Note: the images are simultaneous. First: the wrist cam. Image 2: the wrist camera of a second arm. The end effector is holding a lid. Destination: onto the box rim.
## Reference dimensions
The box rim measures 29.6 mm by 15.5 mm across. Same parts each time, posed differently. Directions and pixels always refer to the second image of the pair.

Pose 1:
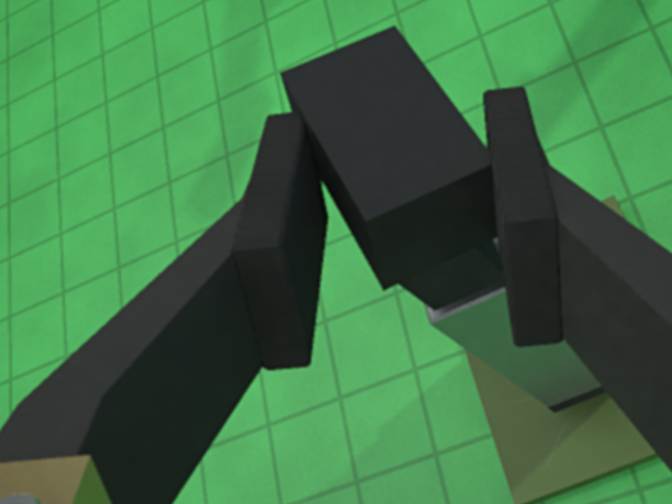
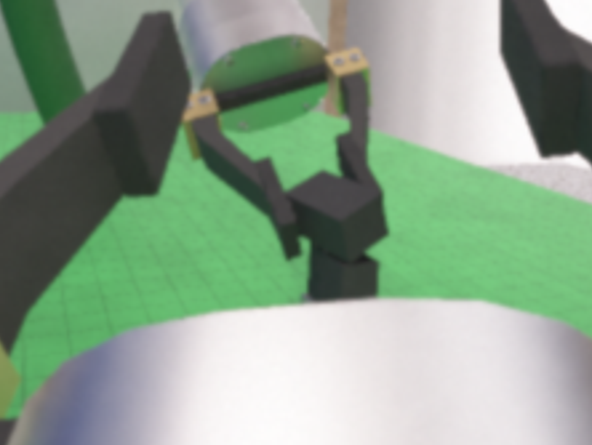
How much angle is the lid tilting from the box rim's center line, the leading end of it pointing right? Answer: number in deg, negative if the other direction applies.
13

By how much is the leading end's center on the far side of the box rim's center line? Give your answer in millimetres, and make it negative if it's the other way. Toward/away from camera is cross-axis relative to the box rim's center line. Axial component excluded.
2.9

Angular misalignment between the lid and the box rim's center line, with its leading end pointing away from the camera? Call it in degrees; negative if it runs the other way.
17

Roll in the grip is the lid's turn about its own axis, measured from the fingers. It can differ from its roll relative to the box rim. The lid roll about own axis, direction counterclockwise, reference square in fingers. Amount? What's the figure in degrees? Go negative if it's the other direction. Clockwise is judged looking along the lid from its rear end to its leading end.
23
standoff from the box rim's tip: 5.9 mm

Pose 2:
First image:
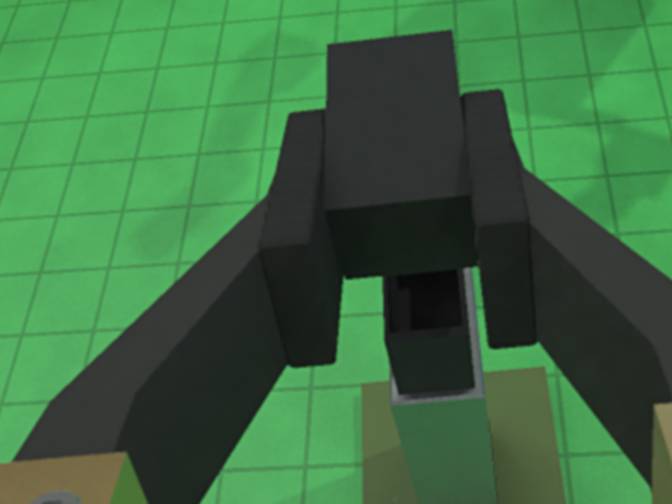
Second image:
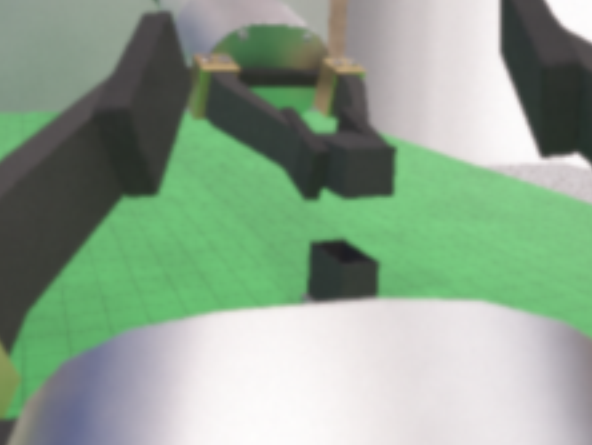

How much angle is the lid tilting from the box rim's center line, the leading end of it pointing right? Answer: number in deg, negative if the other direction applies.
0

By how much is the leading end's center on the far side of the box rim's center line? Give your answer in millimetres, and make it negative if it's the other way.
0.0

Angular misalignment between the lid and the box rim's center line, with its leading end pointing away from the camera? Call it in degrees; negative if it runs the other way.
0

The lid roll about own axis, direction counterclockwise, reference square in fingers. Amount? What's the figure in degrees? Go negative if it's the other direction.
0
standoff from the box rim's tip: 25.4 mm

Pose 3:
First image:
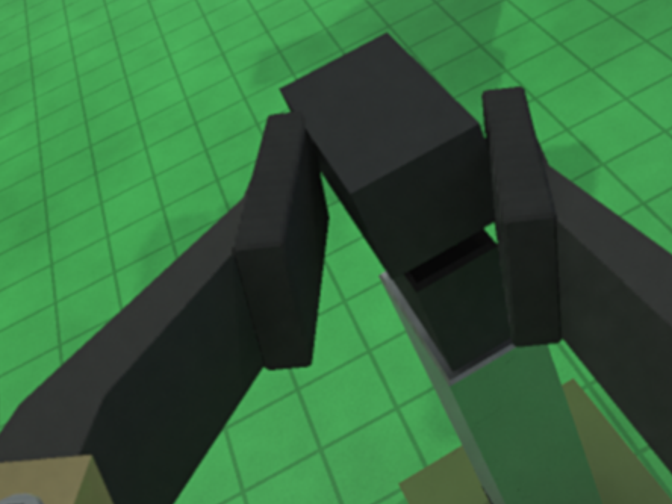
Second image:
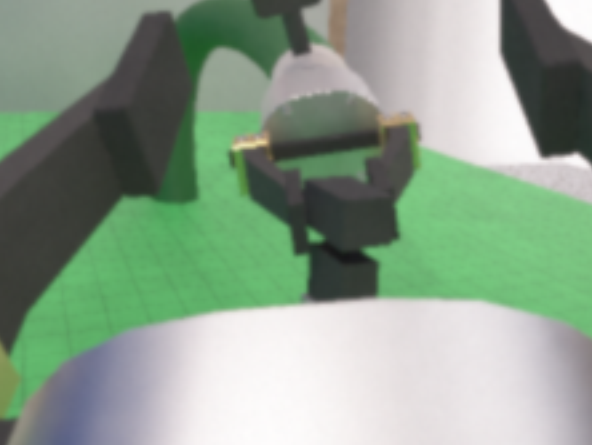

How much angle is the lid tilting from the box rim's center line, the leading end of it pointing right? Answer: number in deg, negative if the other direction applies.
0

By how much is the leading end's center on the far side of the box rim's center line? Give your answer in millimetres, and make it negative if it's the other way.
-0.5

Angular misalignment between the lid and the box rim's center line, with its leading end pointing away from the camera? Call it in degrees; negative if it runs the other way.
0

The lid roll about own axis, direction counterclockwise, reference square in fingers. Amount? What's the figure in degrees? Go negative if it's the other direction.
23
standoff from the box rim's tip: 6.9 mm

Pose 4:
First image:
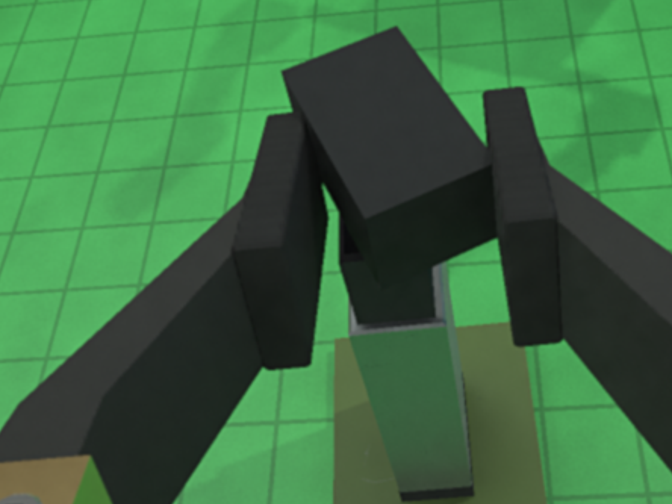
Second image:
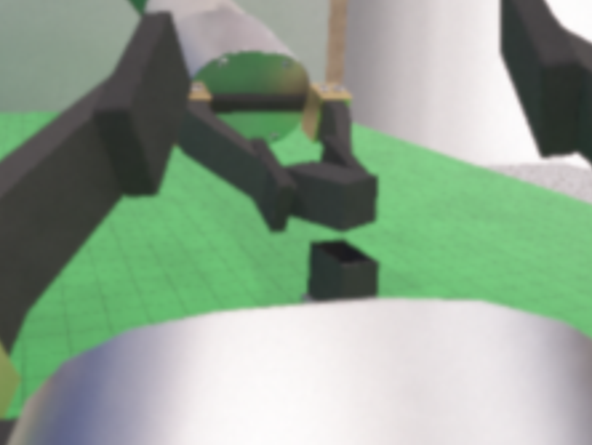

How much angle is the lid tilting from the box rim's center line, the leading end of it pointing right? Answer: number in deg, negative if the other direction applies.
0

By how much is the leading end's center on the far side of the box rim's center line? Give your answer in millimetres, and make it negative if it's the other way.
5.7

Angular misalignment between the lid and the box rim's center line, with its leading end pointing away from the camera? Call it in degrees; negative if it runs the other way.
1

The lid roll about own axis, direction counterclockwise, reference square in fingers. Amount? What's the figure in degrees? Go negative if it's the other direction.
23
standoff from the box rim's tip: 11.4 mm

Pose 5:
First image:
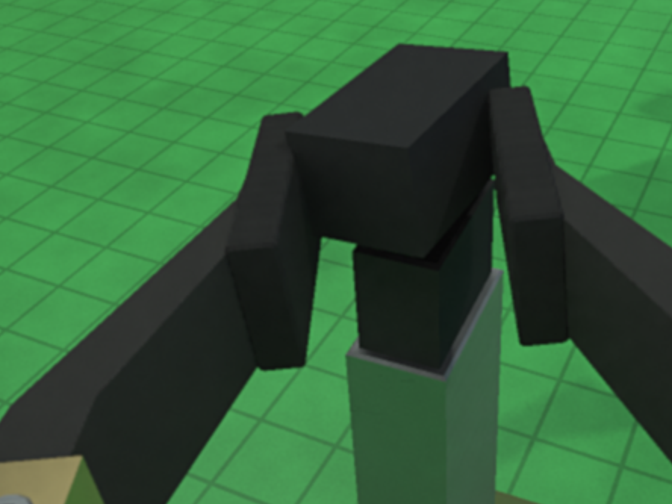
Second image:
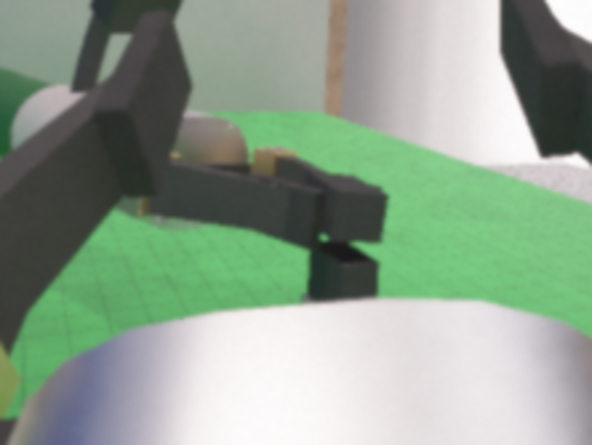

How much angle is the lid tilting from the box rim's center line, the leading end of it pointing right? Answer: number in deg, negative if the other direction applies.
-6

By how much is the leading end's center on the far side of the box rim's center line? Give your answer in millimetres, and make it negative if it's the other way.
3.9

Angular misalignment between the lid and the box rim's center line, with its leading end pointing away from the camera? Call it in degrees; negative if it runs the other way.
-3

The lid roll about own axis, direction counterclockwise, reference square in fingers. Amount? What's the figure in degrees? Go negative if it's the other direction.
-29
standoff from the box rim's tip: 7.5 mm

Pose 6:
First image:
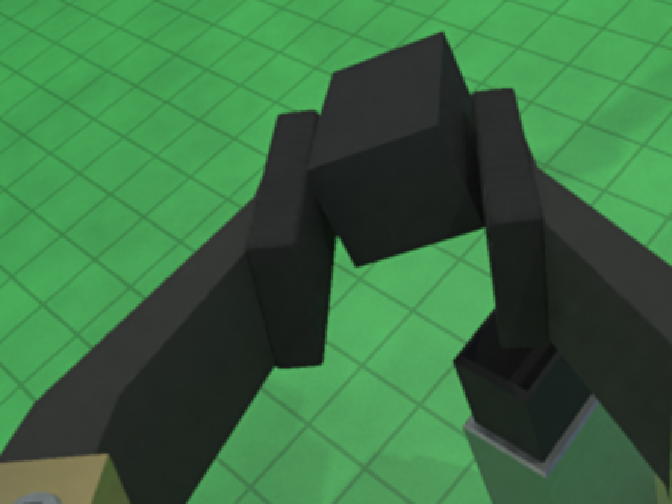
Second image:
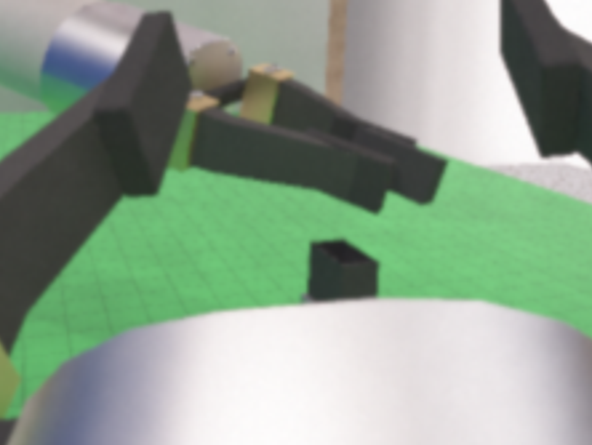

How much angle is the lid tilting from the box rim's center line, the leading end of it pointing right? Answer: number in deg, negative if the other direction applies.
-18

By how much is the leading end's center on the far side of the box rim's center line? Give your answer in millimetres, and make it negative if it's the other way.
9.7

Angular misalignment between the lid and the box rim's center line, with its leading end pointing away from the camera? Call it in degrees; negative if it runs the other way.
-4

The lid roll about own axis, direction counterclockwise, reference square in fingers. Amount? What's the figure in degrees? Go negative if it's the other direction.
-3
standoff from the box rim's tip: 24.3 mm
